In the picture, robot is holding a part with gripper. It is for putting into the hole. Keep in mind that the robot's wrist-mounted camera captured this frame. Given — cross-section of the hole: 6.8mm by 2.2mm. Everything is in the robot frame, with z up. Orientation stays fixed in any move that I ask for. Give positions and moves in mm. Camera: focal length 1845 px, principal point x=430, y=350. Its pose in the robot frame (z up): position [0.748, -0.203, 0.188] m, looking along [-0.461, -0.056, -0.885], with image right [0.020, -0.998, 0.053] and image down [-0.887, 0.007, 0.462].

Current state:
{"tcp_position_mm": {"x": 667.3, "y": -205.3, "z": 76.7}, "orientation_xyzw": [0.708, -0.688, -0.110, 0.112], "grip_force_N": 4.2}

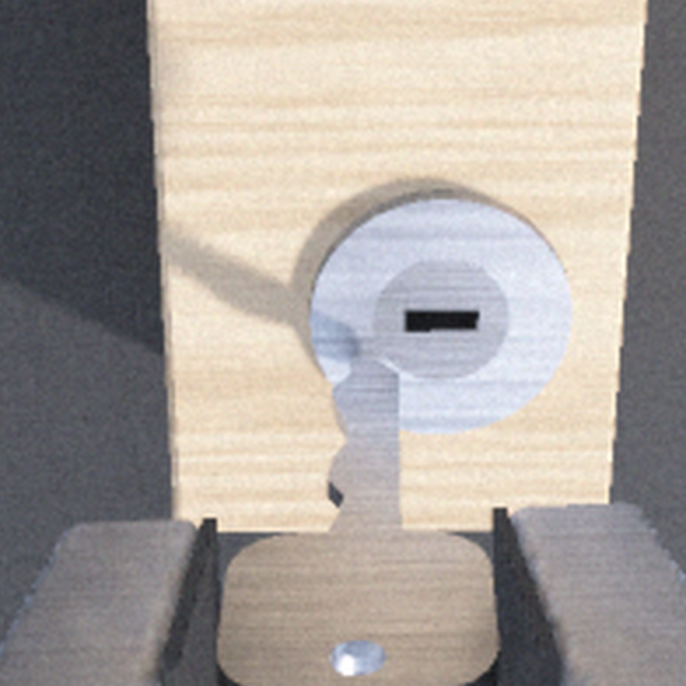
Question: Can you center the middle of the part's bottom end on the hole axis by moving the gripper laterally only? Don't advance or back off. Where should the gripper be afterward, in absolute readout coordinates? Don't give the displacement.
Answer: {"x": 671.4, "y": -212.6, "z": 76.7}
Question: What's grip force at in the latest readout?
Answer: 4.2 N
